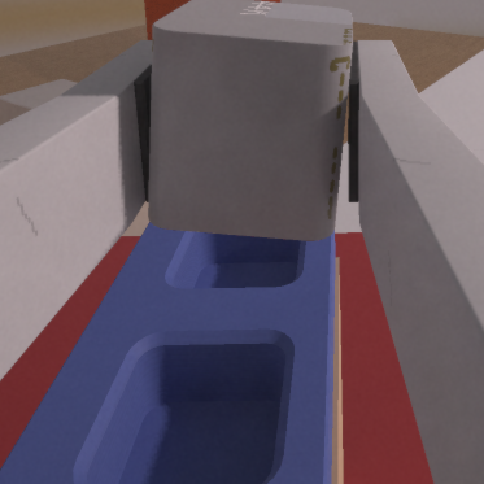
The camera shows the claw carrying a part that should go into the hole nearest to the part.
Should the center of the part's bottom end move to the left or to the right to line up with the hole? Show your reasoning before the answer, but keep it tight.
Bottom at [253, 187], hole at [197, 399]
Gap along the axis ≈ 42.2 mm
Pushed straight in, it lands at [263, 375]
Its miss has a component of 68.4 px to the right
Scale that way ≈ 5.18 px/mm
Offset = 68.4 / 5.18 = 13.2 mm
Final answer: left
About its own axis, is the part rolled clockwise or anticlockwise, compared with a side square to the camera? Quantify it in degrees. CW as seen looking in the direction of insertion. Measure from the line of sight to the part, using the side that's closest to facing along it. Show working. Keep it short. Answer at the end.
Across its bottom, its midline runs from [170, 180] to [336, 194]
Square to the camera, that would run from [167, 185] to [335, 189]
So it's rolled about 8° clockwise
Final answer: clockwise, 8 degrees
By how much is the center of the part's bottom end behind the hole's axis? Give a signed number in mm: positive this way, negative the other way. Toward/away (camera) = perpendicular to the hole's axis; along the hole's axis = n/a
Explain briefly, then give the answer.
Bottom at [253, 187], hole at [197, 399]
Gap along the axis ≈ 42.2 mm
Pushed straight in, it lands at [263, 375]
Its miss has a component of 9.5 px away from the viewer
Scale that way ≈ 4.09 px/mm
Offset = 9.5 / 4.09 = 2.3 mm
Final answer: +2.3
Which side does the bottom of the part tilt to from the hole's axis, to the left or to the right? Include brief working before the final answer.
Bottom at [253, 187]
30 mm back along its center line: [263, 35]
If it were straight, that would be at [245, 34]
The difference has a component of 17.3 px to the right
At about 5.59 px/mm, that's 17.3 / 5.59 = 3.1 mm
Its top leans asin(3.1 / 30) = 6° that way, so its bottom points to the left
Final answer: left
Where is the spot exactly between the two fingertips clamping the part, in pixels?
[267, 92]
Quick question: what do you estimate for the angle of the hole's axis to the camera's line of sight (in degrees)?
46 degrees
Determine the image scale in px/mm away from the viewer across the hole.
4.3
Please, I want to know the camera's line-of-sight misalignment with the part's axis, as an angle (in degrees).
61 degrees
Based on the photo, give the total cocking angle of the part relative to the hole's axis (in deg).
6 degrees
